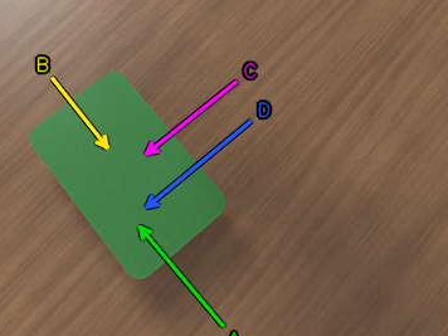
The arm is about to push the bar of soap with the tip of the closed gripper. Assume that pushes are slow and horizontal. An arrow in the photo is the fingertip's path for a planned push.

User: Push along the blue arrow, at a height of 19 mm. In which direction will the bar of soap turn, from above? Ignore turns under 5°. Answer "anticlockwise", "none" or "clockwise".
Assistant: clockwise
